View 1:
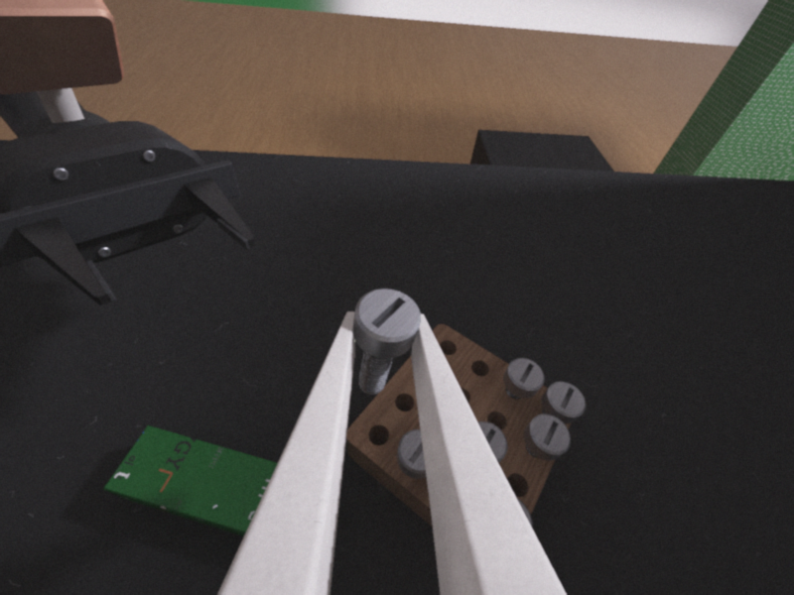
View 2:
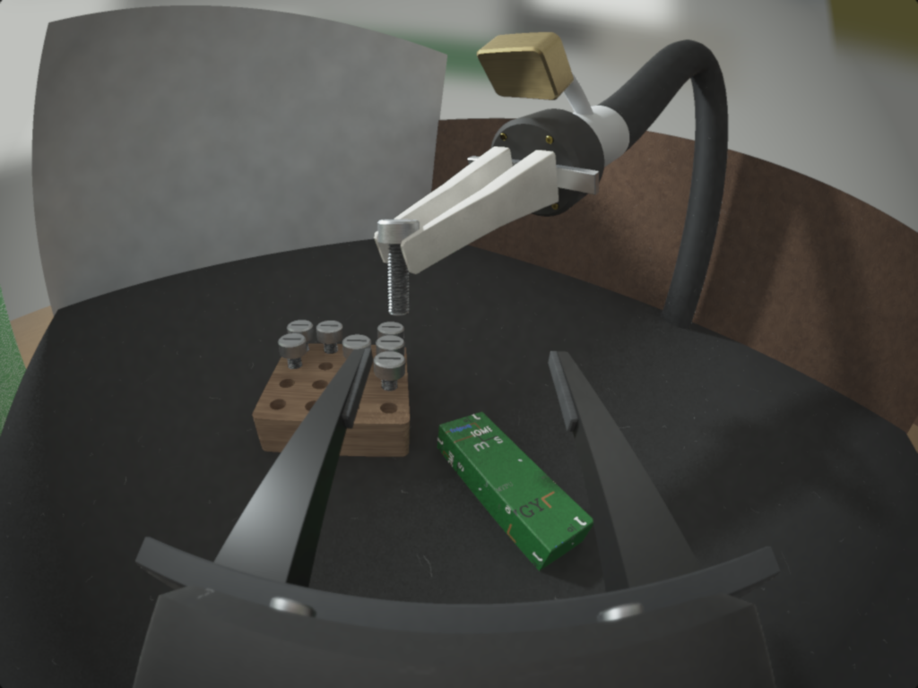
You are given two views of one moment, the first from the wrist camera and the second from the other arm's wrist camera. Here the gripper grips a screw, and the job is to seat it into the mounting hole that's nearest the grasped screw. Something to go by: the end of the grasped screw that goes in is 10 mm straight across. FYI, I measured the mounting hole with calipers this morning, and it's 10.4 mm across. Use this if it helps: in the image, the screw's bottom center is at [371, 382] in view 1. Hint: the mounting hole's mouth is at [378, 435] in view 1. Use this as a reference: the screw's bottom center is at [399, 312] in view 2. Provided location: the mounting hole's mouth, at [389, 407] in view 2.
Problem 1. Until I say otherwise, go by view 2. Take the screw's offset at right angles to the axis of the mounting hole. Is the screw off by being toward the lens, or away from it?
Toward the lens, 3 mm.
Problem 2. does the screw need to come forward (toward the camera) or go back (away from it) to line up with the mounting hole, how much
back, 3 mm
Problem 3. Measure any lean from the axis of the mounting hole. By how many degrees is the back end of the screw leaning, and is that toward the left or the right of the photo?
3.0°, toward the left.
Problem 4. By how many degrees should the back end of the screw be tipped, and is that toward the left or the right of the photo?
3.0°, toward the right.
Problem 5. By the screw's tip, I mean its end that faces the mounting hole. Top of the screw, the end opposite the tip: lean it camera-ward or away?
Camera-ward
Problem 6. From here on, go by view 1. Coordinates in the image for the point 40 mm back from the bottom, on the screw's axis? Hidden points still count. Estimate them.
[386, 320]
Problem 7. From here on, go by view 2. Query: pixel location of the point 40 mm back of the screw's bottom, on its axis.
[398, 229]
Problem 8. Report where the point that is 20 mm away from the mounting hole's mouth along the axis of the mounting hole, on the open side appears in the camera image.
[389, 378]
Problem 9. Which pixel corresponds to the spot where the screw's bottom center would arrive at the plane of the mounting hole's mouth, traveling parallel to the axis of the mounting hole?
[396, 410]
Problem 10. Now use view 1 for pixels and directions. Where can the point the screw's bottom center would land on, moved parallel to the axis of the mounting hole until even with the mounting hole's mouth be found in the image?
[369, 438]
